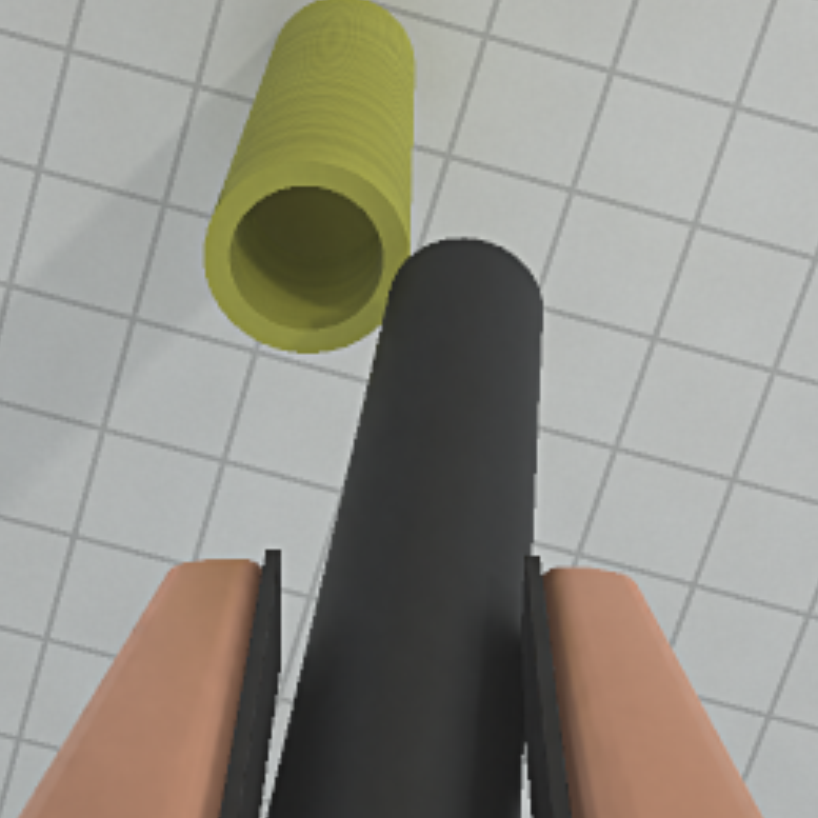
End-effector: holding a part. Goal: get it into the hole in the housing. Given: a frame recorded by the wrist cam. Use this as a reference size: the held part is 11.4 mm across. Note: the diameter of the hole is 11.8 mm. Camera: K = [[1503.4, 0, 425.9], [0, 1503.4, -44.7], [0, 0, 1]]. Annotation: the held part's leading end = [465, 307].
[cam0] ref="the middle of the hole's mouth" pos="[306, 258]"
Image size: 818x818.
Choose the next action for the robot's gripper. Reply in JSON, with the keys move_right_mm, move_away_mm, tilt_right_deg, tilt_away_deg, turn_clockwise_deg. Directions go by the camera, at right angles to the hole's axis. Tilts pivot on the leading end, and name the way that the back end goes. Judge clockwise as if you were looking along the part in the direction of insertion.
{"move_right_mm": -12.0, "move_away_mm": -0.8, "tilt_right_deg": 5, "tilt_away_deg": -6, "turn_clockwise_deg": 0}
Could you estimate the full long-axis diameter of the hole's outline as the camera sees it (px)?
154 px
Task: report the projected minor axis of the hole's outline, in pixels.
143 px
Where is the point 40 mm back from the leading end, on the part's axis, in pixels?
[404, 749]
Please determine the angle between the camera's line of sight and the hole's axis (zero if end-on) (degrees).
24°
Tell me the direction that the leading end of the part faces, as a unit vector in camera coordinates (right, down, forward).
[0.10, -0.31, 0.95]
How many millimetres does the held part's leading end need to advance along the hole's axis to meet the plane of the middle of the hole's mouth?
5 mm
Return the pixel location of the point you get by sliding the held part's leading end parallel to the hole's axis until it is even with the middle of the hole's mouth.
[463, 278]
